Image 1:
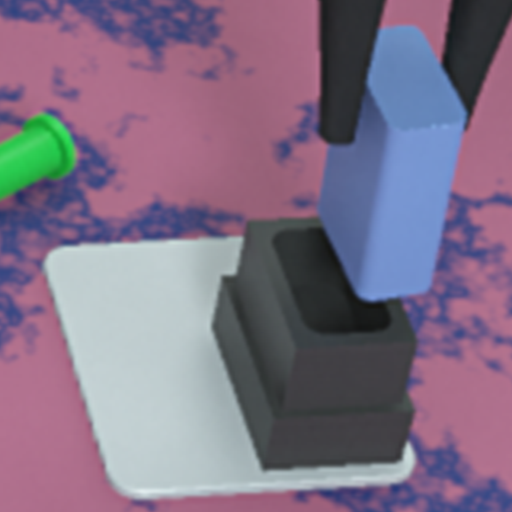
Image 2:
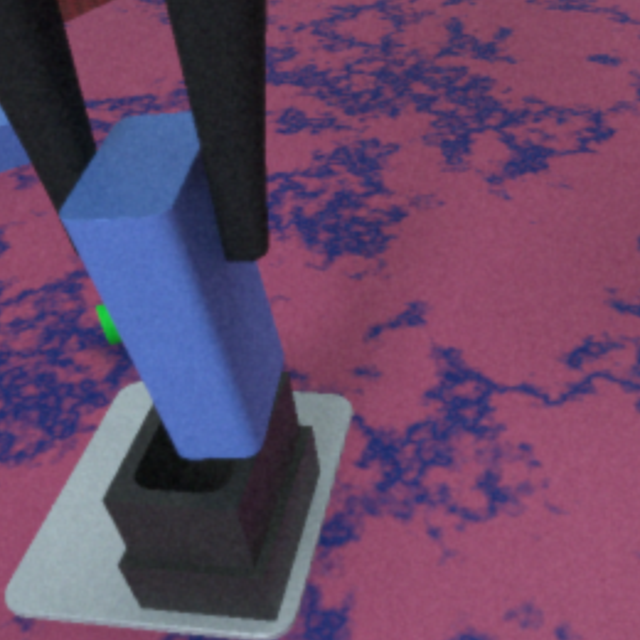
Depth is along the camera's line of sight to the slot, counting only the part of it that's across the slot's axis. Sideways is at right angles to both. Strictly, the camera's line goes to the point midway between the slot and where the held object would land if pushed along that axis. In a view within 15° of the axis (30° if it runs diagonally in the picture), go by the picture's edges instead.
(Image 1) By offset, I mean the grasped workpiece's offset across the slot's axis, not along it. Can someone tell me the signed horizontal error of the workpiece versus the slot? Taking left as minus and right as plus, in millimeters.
+6.1 mm
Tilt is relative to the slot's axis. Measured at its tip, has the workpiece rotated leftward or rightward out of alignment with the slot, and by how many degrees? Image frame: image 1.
Rightward, 2.1°
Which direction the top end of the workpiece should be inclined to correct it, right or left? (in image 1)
It should be inclined to the right.
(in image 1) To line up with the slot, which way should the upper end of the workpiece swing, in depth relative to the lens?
Away from the lens
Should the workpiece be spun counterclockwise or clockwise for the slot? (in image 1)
Clockwise
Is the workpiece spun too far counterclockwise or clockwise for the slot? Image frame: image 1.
Counterclockwise
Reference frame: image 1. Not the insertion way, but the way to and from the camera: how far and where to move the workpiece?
3.9 mm closer to the camera
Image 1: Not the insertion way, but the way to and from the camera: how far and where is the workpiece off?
3.9 mm too far from the camera
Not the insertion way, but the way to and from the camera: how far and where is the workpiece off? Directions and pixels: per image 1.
3.9 mm too far from the camera
